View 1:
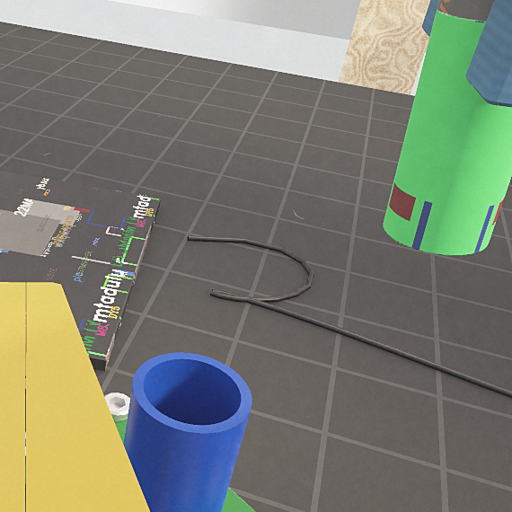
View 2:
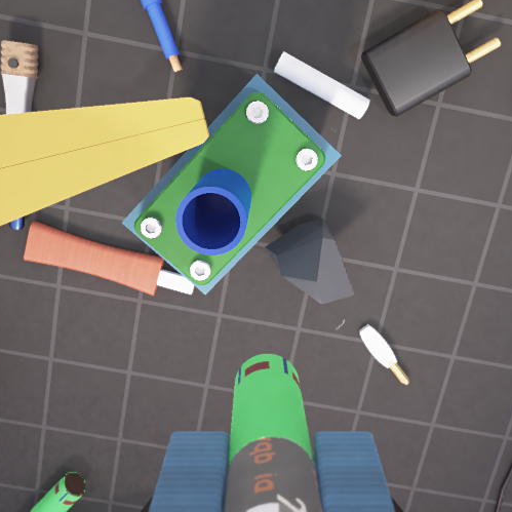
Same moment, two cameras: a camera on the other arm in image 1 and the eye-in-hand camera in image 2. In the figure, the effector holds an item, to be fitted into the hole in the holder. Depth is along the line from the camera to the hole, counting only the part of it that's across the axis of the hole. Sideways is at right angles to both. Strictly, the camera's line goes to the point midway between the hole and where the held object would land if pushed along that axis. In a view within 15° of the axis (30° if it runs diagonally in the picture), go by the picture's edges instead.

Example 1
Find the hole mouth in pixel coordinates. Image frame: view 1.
(192, 390)
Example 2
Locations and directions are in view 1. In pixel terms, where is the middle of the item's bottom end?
(433, 234)
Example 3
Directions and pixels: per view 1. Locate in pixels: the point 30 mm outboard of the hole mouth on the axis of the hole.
(229, 218)
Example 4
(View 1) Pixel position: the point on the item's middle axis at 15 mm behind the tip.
(463, 135)
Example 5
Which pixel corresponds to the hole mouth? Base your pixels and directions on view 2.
(211, 221)
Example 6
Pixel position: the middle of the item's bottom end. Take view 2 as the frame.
(266, 383)
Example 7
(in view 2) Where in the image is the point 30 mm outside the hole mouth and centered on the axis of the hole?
(192, 259)
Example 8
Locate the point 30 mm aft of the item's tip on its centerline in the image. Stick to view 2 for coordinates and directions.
(271, 475)
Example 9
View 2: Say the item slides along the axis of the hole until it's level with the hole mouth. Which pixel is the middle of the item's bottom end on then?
(267, 331)
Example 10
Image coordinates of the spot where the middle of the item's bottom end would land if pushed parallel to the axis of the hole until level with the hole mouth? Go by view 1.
(380, 364)
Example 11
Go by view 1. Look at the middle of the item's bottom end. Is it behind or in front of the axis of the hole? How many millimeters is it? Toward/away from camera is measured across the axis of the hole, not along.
behind, 21.7 mm
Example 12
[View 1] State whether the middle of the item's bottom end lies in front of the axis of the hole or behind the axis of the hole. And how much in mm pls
behind, 21.7 mm
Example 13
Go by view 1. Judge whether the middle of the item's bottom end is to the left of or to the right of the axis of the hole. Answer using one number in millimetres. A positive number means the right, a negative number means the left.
26.5
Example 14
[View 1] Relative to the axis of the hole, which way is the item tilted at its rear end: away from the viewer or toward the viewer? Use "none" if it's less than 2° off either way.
none
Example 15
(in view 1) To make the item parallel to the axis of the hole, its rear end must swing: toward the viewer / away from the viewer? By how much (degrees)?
toward, 1°
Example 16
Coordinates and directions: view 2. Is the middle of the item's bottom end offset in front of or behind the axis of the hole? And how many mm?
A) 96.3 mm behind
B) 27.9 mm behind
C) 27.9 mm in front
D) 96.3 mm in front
B
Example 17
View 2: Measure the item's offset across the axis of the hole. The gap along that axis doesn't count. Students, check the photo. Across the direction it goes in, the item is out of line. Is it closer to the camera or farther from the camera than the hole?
Farther
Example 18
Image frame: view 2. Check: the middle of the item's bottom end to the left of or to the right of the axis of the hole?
right
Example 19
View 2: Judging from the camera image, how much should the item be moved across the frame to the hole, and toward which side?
19.9 mm toward the left
